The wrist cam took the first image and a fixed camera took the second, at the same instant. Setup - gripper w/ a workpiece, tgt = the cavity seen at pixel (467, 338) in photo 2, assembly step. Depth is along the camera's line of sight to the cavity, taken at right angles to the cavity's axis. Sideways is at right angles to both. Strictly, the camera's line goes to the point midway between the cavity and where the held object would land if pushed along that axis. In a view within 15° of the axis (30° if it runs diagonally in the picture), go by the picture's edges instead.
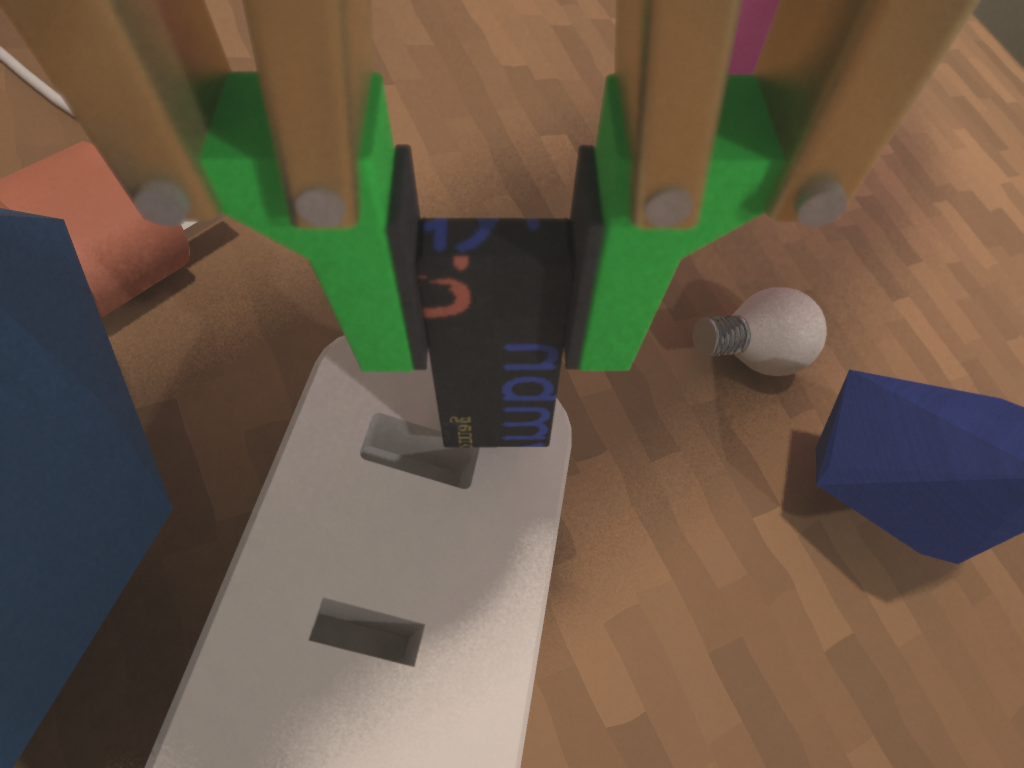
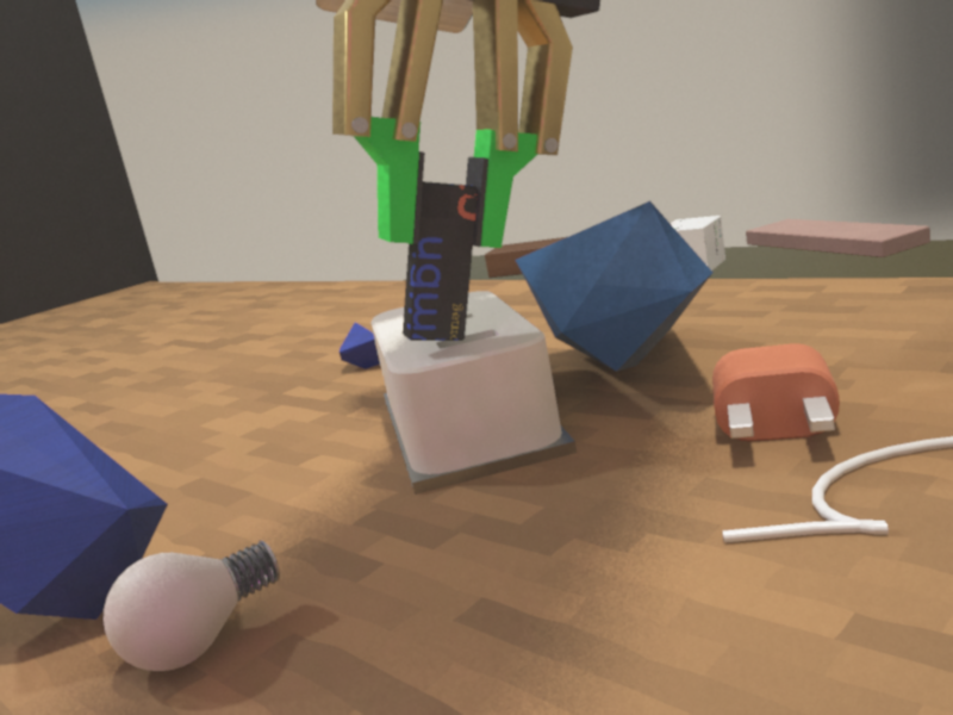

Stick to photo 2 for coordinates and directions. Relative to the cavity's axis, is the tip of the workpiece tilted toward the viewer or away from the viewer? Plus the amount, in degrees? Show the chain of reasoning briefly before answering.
If it were straight, the workpiece would be seen about 76° from end-on
It's seen about 78° from end-on
Its tail end leans 78 - 76 = 2° away from the viewer, so its tip points toward the viewer
=> 2° toward

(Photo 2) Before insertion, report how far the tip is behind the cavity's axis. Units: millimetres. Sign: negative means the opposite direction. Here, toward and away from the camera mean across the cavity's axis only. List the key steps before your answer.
Photo 2: tip at (433, 338), cavity at (467, 338)
Photo 1: tip at (496, 429), cavity at (421, 450)
Let g be the gap along the axis, d the offset away from photo 2's camera, and s the offset to the right in photo 2
s ≈ -11.3 mm
In photo 2 it looks 2.2 mm out along the axis: 0.97 g + 0.25 d = 2.2
In photo 1 it looks 9.4 mm out along the axis: 0.41 g - 0.91 d - 0.02 s = 9.4
Solving: g = 4.4 mm, d = -8.1 mm
=> -8.1

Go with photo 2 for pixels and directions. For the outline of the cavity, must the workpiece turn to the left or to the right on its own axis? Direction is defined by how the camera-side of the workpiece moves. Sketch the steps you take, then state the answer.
Across its tip, its midline runs from (407, 338) to (458, 338)
Matched to the cavity, that would run from (406, 337) to (460, 340)
So it's rolled about 12° to the right
=> left

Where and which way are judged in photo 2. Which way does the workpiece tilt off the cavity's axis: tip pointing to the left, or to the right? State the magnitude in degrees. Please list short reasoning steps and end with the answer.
Tip at (433, 338)
50 mm back along its center line: (445, 186)
If it were straight, that would be at (402, 189)
The difference has a component of 43.0 px to the right
At about 3.13 px/mm, that's 43.0 / 3.13 = 13.7 mm
Its tail end leans asin(13.7 / 50) = 16° that way, so its tip points to the left
=> 16° left

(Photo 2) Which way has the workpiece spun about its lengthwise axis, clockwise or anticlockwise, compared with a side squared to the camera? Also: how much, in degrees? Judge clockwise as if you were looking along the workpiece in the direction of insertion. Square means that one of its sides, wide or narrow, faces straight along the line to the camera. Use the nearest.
21° anticlockwise
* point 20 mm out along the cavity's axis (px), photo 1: (443, 403)
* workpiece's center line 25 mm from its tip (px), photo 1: (496, 355)
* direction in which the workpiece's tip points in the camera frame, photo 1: [-0.02, 0.52, 0.85]
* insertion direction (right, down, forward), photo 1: [-0.29, 0.46, 0.84]
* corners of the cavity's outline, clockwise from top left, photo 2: (435, 342), (493, 328), (500, 334), (439, 349)
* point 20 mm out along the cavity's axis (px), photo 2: (456, 282)
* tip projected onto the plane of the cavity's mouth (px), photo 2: (435, 351)
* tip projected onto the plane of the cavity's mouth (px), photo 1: (490, 438)
